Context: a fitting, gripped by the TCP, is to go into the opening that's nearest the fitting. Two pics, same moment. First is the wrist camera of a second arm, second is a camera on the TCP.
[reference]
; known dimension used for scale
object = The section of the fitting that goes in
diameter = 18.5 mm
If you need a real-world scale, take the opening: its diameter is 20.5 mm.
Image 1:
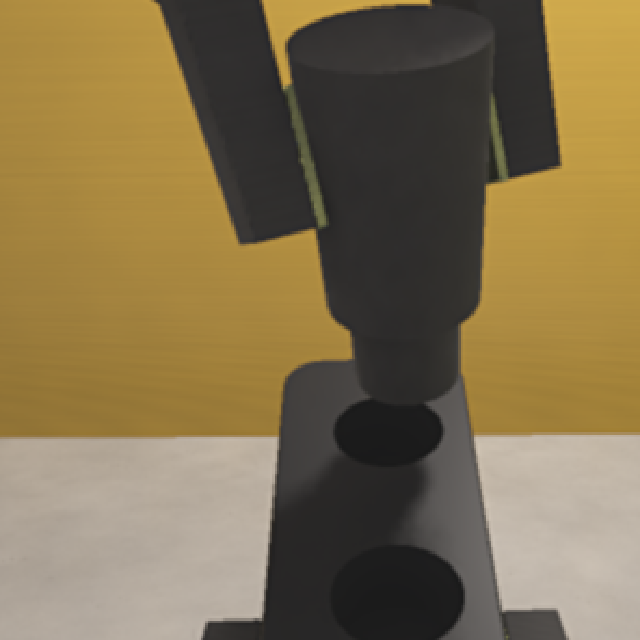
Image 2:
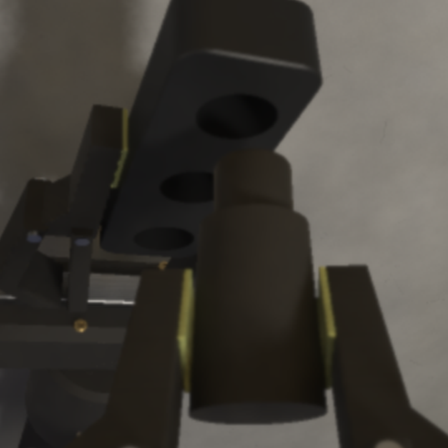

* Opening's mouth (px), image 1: (388,429)
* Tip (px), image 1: (407,373)
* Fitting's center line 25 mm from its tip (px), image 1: (400,245)
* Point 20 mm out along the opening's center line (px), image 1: (386,339)
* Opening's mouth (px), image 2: (236,117)
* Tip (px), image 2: (252,167)
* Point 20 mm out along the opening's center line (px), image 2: (241,189)
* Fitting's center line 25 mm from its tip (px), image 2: (255,266)
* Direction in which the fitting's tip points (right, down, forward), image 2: [-0.02, -0.86, 0.50]
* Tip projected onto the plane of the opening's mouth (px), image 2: (249,121)
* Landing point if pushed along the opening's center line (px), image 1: (407,431)
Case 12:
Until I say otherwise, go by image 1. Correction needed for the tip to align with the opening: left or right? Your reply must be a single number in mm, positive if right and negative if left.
-4
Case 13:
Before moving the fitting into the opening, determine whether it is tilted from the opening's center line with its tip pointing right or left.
Right
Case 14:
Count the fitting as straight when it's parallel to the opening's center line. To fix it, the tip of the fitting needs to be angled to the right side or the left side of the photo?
It needs to be angled to the left side.
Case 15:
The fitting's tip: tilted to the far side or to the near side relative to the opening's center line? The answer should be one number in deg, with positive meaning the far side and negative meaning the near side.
1
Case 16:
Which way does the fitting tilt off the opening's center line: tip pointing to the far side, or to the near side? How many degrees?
1° to the far side
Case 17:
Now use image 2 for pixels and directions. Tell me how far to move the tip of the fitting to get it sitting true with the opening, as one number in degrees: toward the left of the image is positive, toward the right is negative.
3°
